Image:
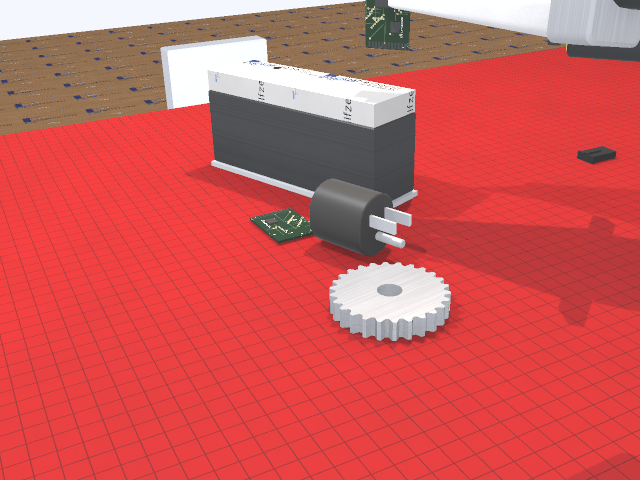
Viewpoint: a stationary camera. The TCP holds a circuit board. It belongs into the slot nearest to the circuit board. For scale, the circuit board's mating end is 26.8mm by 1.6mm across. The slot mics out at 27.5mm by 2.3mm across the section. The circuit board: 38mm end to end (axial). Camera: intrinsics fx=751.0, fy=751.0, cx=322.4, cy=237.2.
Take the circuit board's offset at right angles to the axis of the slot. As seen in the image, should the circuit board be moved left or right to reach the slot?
Left
